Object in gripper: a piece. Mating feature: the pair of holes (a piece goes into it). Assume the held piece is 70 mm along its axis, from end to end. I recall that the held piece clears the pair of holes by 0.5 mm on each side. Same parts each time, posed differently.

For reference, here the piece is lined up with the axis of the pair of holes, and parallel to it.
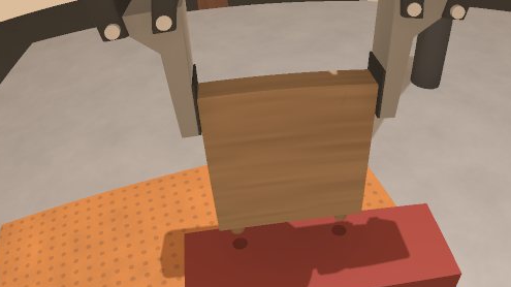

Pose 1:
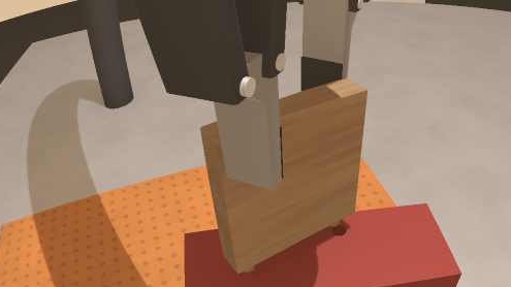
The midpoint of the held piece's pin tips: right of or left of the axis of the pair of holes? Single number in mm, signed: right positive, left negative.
0.9

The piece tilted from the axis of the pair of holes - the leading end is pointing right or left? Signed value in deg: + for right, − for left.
0

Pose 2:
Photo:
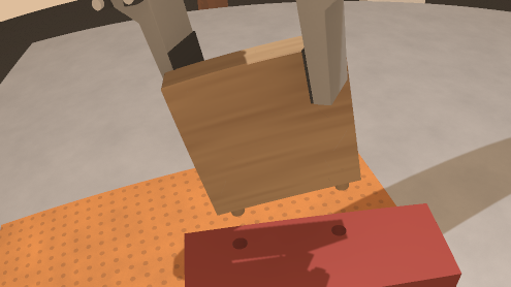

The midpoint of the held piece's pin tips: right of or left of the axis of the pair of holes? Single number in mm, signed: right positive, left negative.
0.5

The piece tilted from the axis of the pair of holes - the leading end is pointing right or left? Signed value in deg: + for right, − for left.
11

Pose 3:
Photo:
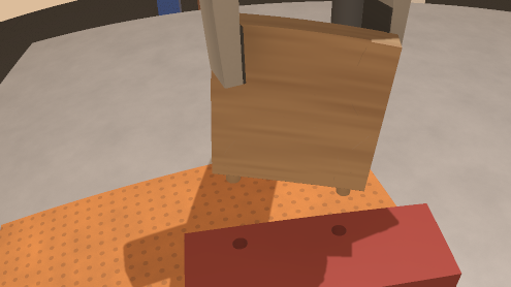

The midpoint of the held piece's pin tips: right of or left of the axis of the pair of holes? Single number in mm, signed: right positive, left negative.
-0.3

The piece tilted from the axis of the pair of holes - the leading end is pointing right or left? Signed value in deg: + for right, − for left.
-6

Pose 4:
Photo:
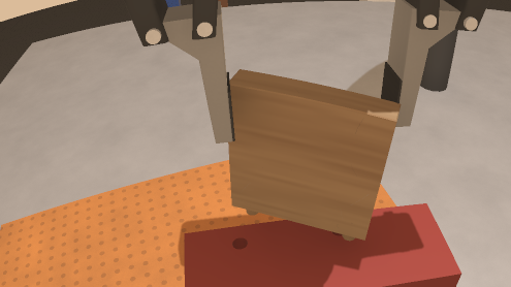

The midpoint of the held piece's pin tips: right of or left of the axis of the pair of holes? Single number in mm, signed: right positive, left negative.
4.6

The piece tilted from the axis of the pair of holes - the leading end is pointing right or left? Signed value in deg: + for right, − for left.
-4

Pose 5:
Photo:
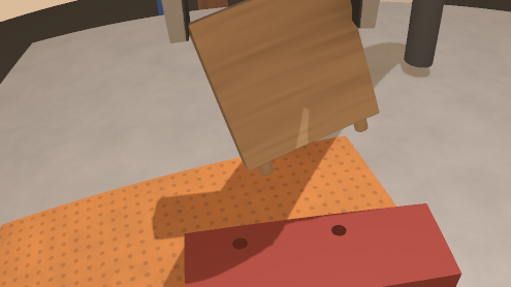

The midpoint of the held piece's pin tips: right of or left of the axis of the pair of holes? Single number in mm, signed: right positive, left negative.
11.2

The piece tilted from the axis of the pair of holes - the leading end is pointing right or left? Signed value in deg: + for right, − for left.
18

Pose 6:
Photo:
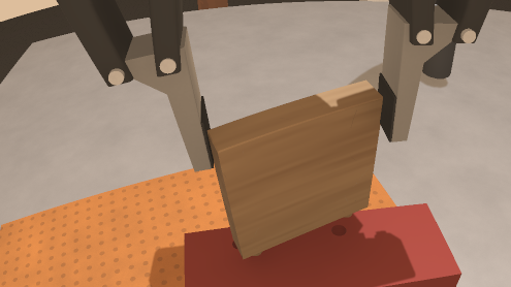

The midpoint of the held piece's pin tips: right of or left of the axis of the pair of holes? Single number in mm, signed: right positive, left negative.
5.6

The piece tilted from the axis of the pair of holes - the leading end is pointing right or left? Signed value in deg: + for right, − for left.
2

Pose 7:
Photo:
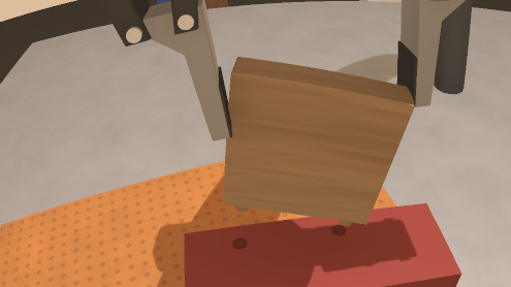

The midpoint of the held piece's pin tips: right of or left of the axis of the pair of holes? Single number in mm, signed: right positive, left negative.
2.1

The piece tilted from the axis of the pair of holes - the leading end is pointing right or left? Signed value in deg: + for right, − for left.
-9
